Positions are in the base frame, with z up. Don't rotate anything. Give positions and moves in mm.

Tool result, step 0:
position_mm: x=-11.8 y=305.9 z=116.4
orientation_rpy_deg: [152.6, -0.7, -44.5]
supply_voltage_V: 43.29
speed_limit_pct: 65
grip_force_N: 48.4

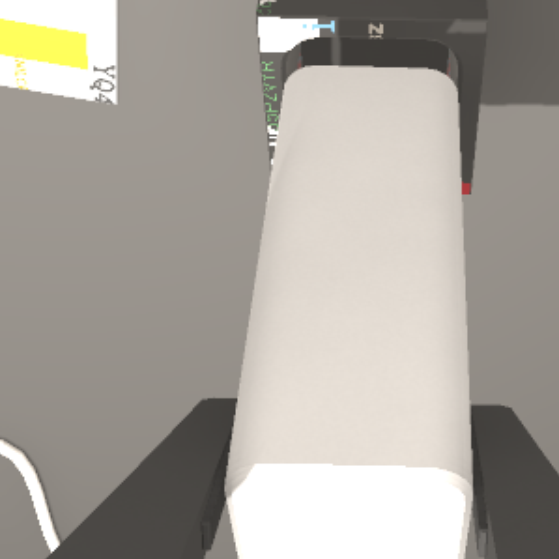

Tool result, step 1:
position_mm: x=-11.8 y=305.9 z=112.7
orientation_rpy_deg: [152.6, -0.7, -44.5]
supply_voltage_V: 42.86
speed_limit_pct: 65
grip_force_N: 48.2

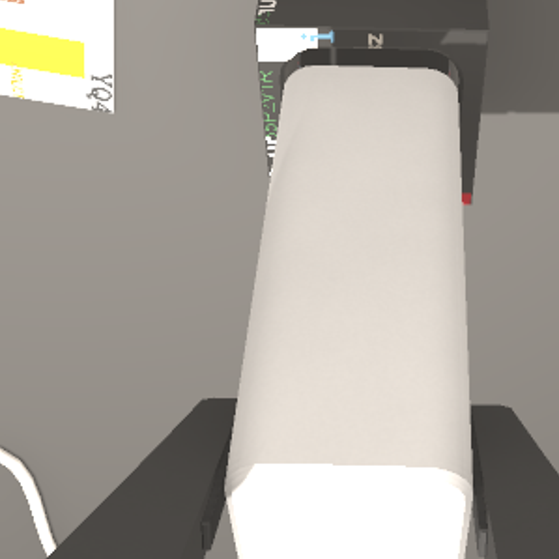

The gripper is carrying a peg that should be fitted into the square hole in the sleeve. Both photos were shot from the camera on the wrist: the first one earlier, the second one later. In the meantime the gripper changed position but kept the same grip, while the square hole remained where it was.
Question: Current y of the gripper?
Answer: 305.9

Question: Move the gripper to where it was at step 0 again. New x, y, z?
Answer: x=-11.8 y=305.9 z=116.4

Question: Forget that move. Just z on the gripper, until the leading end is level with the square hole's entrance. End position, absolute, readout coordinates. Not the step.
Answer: x=-11.8 y=305.9 z=110.2

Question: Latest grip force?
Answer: 48.2 N

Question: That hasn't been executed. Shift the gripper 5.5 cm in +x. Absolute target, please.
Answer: x=43.2 y=305.9 z=112.7
